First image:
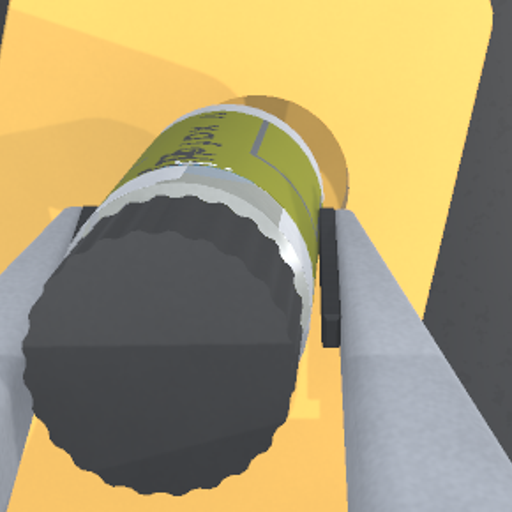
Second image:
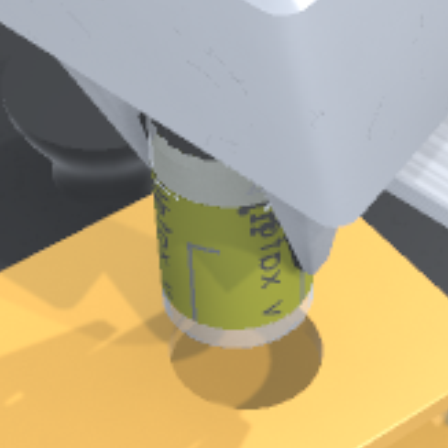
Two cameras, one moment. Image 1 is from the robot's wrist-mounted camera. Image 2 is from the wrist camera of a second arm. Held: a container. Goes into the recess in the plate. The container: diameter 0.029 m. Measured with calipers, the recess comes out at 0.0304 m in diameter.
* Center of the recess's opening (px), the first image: (257, 184)
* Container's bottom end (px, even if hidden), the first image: (231, 192)
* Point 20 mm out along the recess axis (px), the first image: (253, 224)
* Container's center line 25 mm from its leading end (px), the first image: (208, 247)
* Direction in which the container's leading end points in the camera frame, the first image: [0.07, -0.11, 0.99]
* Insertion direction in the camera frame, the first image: [0.01, -0.11, 0.99]
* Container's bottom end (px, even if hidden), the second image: (238, 299)
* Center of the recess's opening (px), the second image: (246, 348)
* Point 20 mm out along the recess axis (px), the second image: (248, 280)
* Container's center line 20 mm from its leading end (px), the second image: (235, 224)
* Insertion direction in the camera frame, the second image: [-0.02, 0.60, 0.80]
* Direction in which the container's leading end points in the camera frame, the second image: [0.03, 0.64, 0.77]
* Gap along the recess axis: 10.2 mm
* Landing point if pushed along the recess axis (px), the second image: (237, 334)
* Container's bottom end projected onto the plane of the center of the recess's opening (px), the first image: (235, 174)

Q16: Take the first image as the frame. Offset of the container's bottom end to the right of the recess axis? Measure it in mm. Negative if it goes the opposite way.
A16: -4.0

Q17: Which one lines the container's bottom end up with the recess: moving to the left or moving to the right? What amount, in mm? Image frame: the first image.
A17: Right, 4.0 mm

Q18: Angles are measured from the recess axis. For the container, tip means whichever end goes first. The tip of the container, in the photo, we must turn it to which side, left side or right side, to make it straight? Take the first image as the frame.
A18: left

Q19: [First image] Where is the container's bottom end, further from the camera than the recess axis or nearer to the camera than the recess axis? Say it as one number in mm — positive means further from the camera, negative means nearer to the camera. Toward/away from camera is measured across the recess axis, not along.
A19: -1.1

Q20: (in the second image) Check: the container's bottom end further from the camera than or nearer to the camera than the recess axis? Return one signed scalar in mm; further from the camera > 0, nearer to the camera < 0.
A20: 3.8

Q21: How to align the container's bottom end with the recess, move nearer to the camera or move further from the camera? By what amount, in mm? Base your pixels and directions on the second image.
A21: Nearer, 3.8 mm

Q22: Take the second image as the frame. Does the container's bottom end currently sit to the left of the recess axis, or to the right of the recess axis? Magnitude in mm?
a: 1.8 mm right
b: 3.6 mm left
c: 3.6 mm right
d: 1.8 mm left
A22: d
